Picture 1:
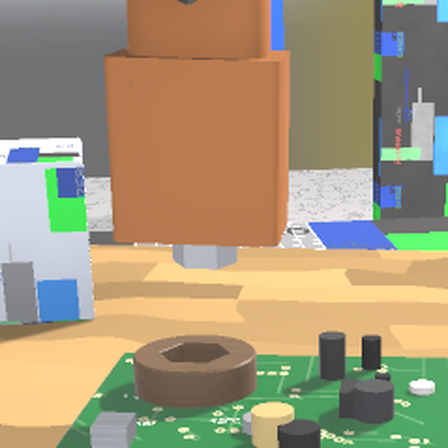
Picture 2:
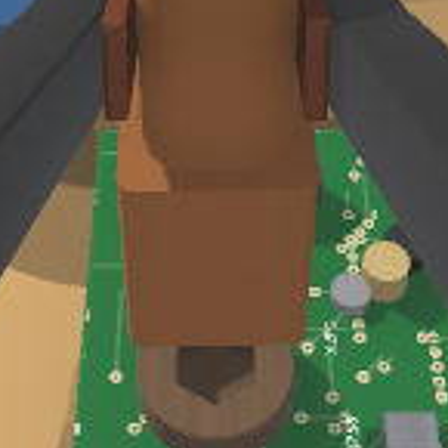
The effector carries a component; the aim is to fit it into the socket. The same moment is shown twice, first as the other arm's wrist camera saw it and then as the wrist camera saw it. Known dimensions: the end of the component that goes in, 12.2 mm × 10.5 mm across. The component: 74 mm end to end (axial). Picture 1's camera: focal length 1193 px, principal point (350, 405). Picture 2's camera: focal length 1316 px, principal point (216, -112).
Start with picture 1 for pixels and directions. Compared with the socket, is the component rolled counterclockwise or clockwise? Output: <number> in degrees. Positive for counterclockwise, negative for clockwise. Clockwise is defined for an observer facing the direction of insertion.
0.9
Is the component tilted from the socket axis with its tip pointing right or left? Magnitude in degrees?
Left, 1.5 degrees
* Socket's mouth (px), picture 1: (194, 352)
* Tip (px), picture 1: (204, 262)
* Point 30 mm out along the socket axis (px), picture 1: (186, 199)
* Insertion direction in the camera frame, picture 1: [0.00, 0.93, 0.36]
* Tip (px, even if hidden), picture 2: (215, 276)
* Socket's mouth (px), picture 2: (216, 361)
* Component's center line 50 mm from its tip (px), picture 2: (216, 24)
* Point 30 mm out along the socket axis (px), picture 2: (215, 243)
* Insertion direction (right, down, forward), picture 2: [0.00, 0.76, 0.65]
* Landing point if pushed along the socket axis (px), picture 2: (215, 344)
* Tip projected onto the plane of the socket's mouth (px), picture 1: (209, 352)
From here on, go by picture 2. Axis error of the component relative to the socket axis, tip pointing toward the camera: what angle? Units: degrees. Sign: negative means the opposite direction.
1.5
